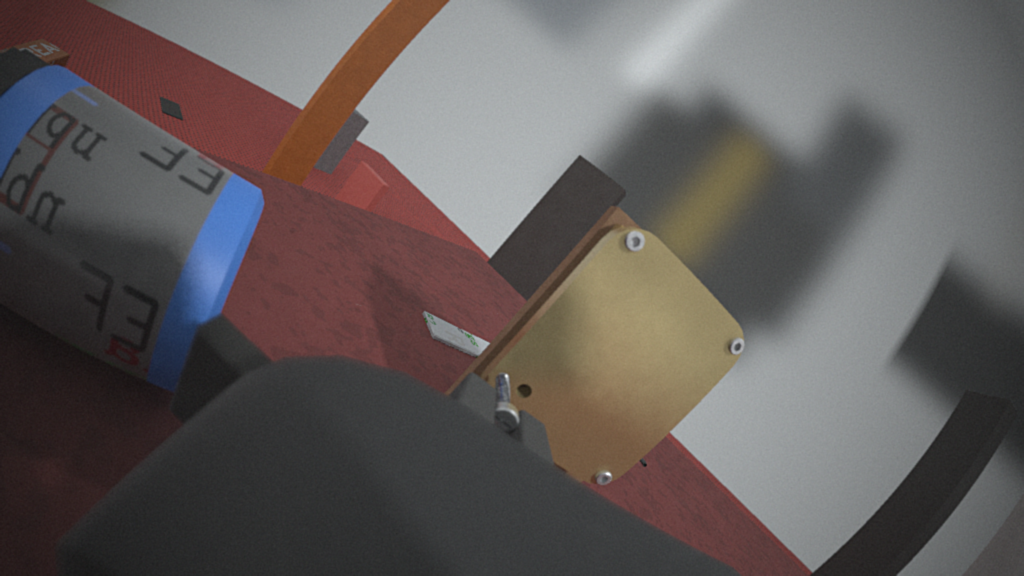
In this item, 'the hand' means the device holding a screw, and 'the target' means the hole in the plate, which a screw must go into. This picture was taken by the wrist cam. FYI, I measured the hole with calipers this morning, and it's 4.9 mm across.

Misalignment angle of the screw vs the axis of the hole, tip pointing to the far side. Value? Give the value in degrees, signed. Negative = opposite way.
1
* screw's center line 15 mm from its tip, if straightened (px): (501, 405)
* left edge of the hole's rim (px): (515, 391)
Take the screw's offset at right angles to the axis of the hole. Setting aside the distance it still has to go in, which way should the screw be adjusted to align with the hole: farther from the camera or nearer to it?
Farther
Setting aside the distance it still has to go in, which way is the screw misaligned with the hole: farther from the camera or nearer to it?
Nearer
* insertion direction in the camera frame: [-0.01, -0.23, 0.97]
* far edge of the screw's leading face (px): (502, 385)
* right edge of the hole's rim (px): (532, 390)
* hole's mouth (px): (524, 391)
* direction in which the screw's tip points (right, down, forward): [-0.02, -0.21, 0.98]
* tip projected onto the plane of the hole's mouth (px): (502, 371)
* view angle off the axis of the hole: 28°
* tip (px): (502, 379)
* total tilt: 1°
